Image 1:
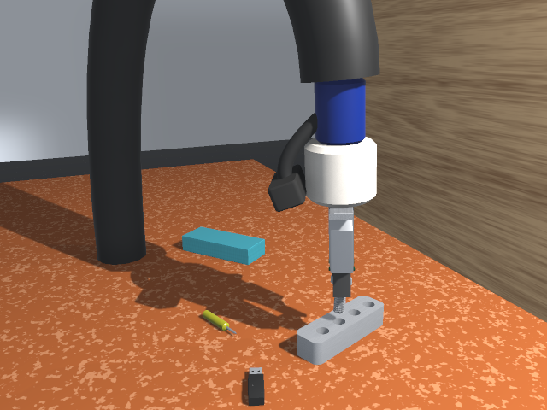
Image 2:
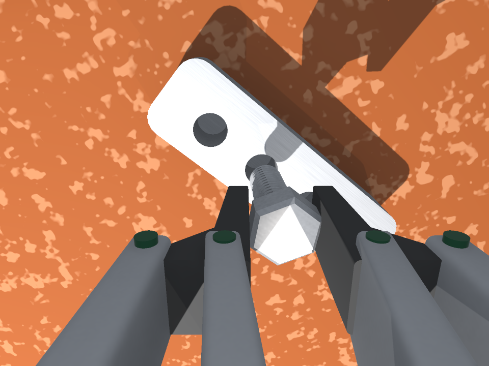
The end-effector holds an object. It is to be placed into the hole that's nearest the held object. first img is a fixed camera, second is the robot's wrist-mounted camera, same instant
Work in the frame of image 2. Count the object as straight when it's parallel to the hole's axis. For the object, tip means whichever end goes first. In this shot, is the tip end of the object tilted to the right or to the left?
It's tilted to the left.
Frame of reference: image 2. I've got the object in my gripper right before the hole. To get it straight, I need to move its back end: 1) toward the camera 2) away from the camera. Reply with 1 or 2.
1
